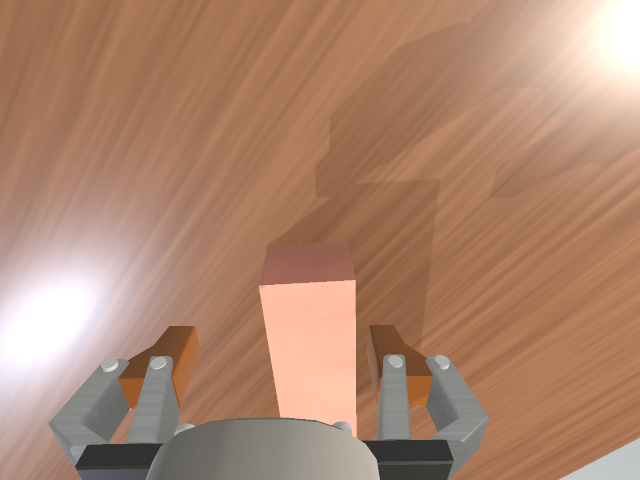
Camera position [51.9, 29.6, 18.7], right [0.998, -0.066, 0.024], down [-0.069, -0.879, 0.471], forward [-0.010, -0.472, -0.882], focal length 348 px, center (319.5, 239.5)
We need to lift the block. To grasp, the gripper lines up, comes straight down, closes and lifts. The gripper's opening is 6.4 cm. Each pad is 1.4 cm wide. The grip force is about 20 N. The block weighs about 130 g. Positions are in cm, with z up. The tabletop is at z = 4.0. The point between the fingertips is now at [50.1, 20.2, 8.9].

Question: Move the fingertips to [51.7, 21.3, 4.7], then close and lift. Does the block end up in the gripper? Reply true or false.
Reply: true

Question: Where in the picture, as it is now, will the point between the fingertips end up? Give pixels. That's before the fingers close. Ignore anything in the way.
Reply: [320, 254]

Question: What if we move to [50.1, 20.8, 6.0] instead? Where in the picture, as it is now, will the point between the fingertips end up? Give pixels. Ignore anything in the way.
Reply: [286, 283]

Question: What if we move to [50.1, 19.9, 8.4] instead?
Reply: [285, 335]

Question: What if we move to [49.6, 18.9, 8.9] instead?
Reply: [274, 364]
